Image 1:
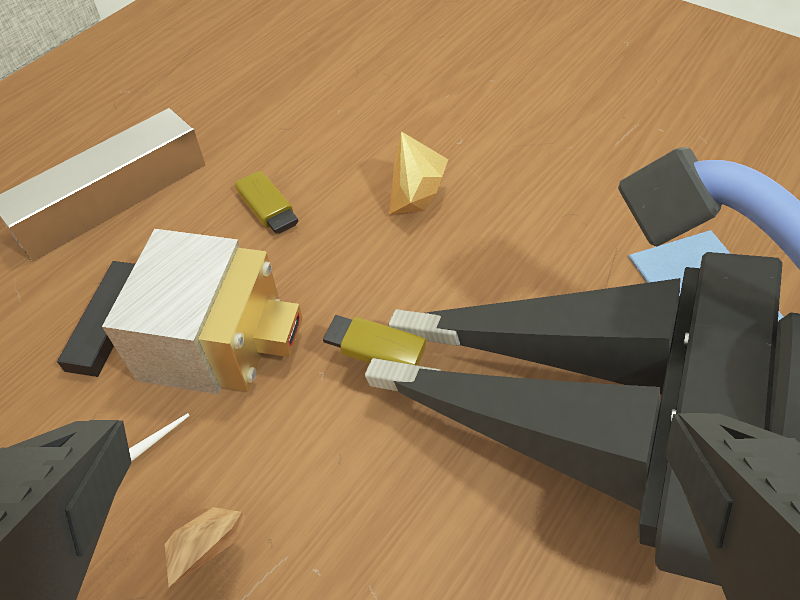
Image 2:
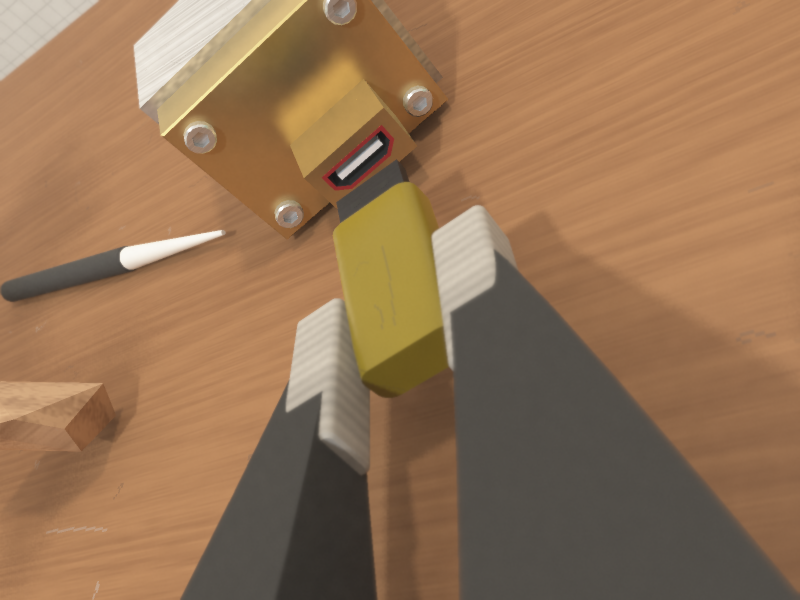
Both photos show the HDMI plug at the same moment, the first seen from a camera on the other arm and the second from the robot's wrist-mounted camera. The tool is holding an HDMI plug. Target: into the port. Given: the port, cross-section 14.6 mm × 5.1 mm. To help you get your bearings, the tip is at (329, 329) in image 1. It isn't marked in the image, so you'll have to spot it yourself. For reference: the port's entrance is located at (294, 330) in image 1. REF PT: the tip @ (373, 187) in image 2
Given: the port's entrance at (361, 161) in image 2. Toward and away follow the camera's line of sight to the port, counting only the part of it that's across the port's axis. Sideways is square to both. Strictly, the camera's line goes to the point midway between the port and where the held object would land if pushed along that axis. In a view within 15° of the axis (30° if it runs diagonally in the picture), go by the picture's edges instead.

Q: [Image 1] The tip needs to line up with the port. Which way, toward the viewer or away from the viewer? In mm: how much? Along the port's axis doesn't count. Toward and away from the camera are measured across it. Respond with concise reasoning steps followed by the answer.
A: Image 1: tip at (329, 329), port at (294, 330)
Image 2: tip at (373, 187), port at (361, 161)
Let g be the gap along the axis, d the offset away from image 1's camera, and s the offset downward in image 1
s ≈ -2.7 mm
In image 1 it looks 15.2 mm out along the axis: 0.96 g + 0.27 d = 15.2
In image 2 it looks -0.4 mm across the axis (right is positive): 0.72 d - 0.7 s = -0.4
Solving: g = 16.7 mm, d = -3.2 mm
Answer: 3.2 mm away
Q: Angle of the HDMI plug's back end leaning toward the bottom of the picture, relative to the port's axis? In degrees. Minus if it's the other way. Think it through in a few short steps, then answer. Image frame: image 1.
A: Tip at (329, 329)
30 mm back along its center line: (392, 349)
If it were straight, that would be at (395, 339)
The difference has a component of 10.2 px toward the bottom of the picture
At about 2.29 px/mm, that's 10.2 / 2.29 = 4.5 mm
Its back end leans asin(4.5 / 30) = 9° that way, so its tip points toward the top of the picture
Answer: 9
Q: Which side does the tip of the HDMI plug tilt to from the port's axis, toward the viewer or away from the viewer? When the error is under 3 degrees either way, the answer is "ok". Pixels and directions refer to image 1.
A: away
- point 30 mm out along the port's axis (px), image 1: (359, 340)
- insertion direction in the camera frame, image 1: [-0.98, -0.14, 0.14]
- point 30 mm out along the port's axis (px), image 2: (406, 241)
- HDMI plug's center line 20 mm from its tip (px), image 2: (391, 259)
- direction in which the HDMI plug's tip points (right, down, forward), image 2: [-0.18, -0.70, 0.69]
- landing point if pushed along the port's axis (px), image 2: (350, 147)
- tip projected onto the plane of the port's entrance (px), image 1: (293, 324)
